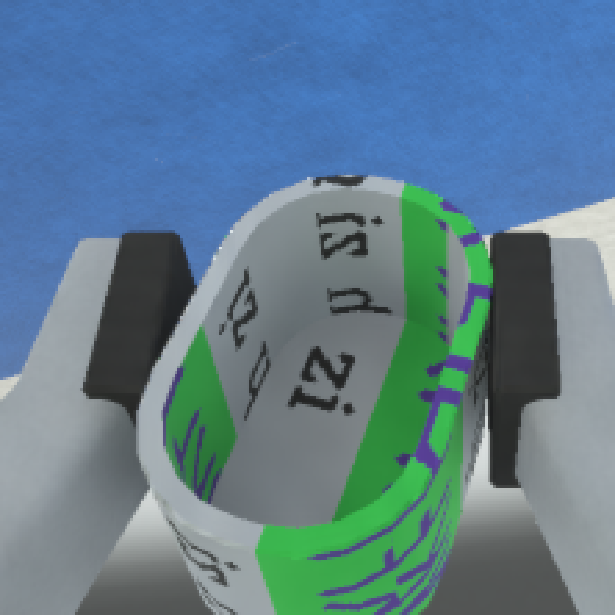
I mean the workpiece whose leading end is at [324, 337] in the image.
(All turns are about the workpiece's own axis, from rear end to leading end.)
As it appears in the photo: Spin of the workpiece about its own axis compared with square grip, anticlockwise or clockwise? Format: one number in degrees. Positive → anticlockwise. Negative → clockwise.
-16

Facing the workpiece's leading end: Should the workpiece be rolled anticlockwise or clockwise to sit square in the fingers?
anticlockwise

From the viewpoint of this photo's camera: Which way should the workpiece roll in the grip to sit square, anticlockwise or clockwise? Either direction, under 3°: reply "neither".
anticlockwise

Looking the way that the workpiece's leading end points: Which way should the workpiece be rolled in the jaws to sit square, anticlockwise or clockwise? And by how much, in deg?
16° clockwise
